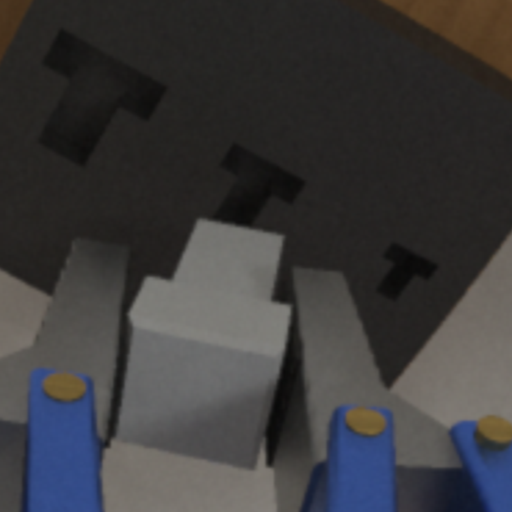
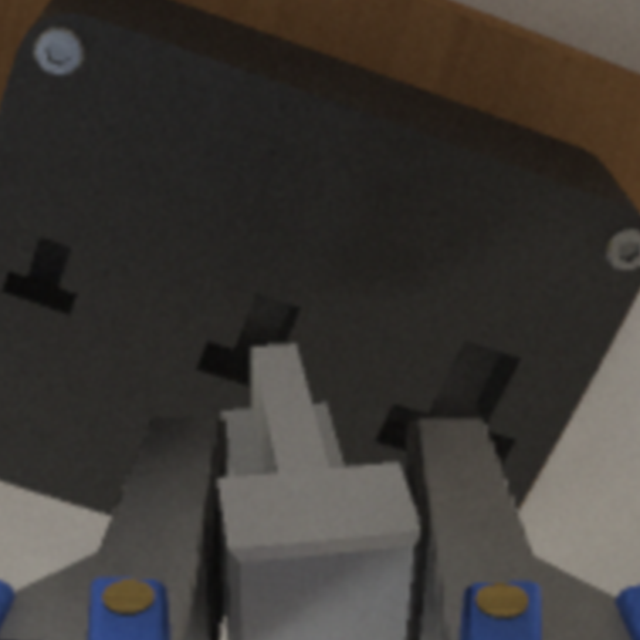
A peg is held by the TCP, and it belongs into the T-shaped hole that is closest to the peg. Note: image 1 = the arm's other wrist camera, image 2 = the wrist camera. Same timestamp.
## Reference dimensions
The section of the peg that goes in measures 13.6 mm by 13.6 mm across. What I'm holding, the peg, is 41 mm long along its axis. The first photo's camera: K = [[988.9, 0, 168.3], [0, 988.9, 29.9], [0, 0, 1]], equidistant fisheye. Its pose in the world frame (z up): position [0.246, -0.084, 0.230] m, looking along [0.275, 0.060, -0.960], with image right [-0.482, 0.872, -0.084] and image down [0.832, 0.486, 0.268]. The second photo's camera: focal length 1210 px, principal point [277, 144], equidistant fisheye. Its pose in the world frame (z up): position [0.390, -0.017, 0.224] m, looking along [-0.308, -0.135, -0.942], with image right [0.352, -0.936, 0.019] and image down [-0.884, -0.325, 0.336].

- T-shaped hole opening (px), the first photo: [248, 195]
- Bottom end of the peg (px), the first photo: [233, 265]
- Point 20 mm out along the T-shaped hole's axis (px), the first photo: [247, 249]
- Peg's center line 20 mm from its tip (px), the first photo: [216, 322]
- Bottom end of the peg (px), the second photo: [273, 388]
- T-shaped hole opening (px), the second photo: [260, 343]
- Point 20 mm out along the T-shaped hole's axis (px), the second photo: [262, 418]
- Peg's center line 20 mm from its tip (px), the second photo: [296, 485]
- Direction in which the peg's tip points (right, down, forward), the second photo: [-0.13, -0.39, 0.91]
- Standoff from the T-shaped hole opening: 18.9 mm
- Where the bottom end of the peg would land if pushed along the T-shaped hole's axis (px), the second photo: [271, 320]
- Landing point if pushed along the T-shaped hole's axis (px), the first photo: [236, 213]

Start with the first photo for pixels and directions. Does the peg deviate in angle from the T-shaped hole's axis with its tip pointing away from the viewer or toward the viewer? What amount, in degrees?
4.6° away

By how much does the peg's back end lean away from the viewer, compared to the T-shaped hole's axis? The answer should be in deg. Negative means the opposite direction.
-4.6

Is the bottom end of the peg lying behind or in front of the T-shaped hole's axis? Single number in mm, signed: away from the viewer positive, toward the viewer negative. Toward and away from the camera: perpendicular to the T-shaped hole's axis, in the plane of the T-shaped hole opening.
3.6

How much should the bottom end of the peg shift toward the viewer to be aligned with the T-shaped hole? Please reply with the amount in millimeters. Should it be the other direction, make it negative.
3.6

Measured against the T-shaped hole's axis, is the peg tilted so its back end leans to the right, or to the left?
Left

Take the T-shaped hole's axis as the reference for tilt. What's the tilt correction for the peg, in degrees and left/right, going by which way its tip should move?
5.8° left

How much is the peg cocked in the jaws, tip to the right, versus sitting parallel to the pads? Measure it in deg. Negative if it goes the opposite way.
9.4

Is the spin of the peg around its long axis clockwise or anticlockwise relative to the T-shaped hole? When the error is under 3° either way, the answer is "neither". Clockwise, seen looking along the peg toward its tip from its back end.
Anticlockwise

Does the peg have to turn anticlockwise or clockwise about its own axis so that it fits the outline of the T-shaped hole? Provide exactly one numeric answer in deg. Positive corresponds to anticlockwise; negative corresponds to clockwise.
-20.9

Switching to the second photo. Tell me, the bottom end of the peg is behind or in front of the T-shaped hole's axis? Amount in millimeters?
3.8 mm in front

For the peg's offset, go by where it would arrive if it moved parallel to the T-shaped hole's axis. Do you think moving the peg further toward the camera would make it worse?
Yes
